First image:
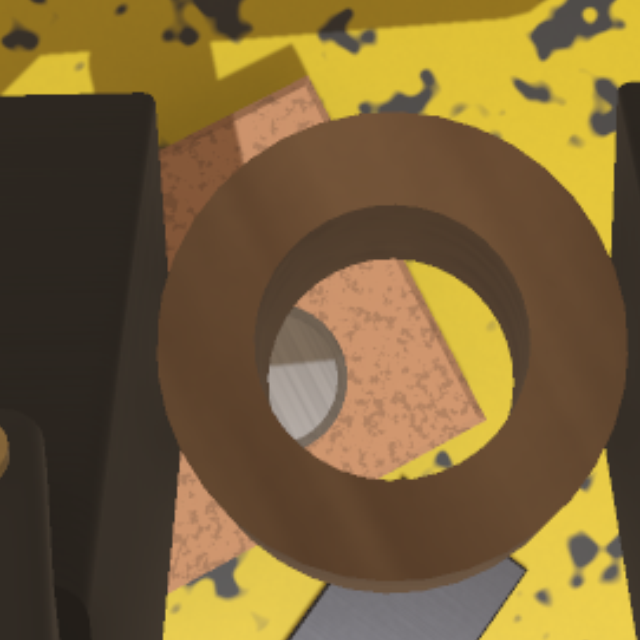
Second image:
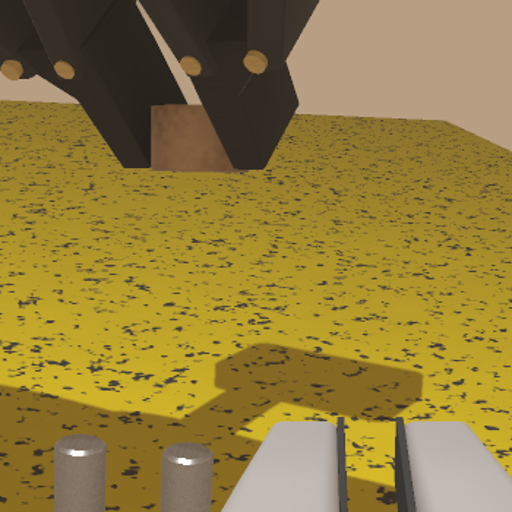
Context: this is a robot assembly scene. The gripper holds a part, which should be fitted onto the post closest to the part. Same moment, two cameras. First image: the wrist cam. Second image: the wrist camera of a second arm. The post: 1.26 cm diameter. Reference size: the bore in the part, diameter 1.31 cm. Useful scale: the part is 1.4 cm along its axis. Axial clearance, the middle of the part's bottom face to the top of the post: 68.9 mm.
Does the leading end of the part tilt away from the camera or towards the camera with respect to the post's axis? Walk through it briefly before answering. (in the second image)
If it were straight, the part would be seen about 80° from end-on
It's seen about 91° from end-on
Its back end leans 91 - 80 = 11° away from the camera, so its leading end points towards the camera
Answer: Towards

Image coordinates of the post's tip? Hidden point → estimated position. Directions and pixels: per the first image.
(274, 379)

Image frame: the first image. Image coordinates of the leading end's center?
(390, 379)

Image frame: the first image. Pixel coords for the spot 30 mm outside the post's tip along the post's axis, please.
(313, 379)

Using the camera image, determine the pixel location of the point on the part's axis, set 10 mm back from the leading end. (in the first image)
(391, 353)

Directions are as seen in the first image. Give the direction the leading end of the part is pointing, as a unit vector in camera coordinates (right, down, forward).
[0.00, 0.26, 0.97]

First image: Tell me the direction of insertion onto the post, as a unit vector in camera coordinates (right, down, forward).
[-0.14, 0.13, 0.98]

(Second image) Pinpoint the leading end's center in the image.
(200, 171)

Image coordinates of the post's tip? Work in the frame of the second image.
(188, 450)

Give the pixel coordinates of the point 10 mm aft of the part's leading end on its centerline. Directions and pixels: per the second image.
(200, 127)

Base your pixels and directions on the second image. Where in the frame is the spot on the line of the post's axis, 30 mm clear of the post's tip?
(193, 334)

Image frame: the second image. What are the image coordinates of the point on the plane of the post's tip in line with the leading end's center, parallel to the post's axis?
(187, 450)

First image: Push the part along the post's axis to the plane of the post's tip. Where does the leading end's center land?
(273, 379)
